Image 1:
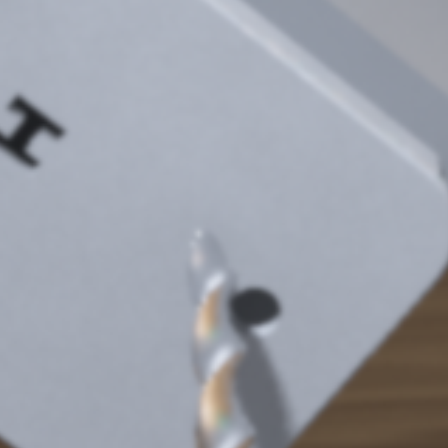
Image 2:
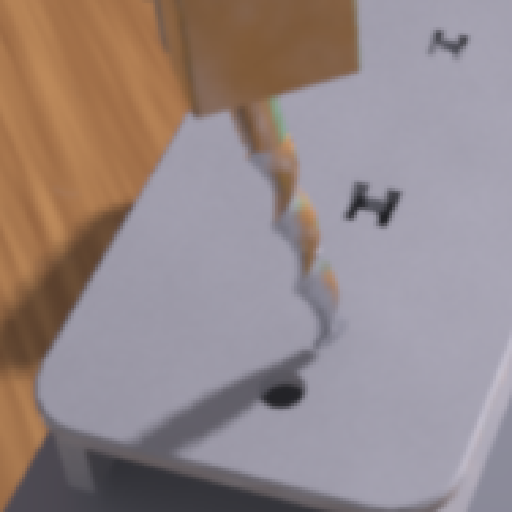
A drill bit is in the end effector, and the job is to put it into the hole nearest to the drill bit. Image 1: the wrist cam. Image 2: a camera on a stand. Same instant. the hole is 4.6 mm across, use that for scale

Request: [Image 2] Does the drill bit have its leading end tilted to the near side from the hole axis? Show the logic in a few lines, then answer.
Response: If it were straight, the drill bit would be seen about 40° from end-on
It's seen about 32° from end-on
Its back end leans 40 - 32 = 8° to the near side, so its leading end points to the far side
=> No
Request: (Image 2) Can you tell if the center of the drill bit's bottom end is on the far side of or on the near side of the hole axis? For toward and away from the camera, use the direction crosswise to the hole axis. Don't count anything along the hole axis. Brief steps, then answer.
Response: Image 2: leading end at (330, 333), hole at (282, 389)
Image 1: leading end at (210, 250), hole at (254, 311)
Let g be the gap along the axis, d the offset away from image 2's camera, and s the offset to the right in image 2
s ≈ 5.3 mm
In image 2 it looks 4.6 mm out along the axis: 0.62 g + 0.78 d - 0.02 s = 4.6
In image 1 it looks -4.4 mm across the axis (right is positive): -1.0 d + 0.09 s = -4.4
Solving: g = 1.5 mm, d = 4.9 mm
=> Far side
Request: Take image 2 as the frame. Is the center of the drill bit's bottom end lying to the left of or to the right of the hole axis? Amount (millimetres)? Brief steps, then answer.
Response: Leading end at (330, 333), hole at (282, 389)
Gap along the axis ≈ 1.4 mm
Pushed straight in, it lands at (331, 342)
Its miss has a component of 55.2 px right
Scale that way ≈ 10.45 px/mm
Offset = 55.2 / 10.45 = 5.3 mm
=> 5.3 mm right
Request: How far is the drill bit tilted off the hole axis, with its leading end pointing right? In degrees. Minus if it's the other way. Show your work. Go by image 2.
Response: Leading end at (330, 333)
30 mm back along its center line: (271, 157)
If it were straight, that would be at (304, 112)
The difference has a component of 38.6 px left
At about 11.69 px/mm, that's 38.6 / 11.69 = 3.3 mm
Its back end leans asin(3.3 / 30) = 6° that way, so its leading end points right
=> +6
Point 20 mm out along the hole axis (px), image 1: (239, 424)
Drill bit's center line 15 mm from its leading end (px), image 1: (218, 349)
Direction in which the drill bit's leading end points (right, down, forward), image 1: [-0.10, -0.35, 0.93]
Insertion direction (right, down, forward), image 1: [0.01, -0.22, 0.98]
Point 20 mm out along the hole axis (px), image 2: (261, 249)
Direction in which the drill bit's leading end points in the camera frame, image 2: [0.12, 0.58, 0.81]
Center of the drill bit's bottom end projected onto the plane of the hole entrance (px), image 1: (212, 244)
